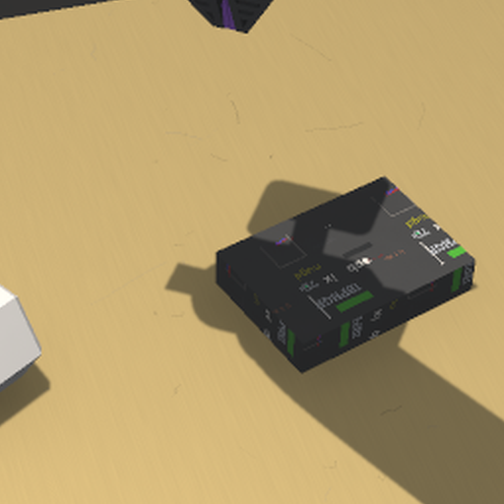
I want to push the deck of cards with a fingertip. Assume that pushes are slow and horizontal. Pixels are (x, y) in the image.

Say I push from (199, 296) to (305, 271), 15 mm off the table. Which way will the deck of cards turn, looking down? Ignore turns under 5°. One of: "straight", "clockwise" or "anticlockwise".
straight
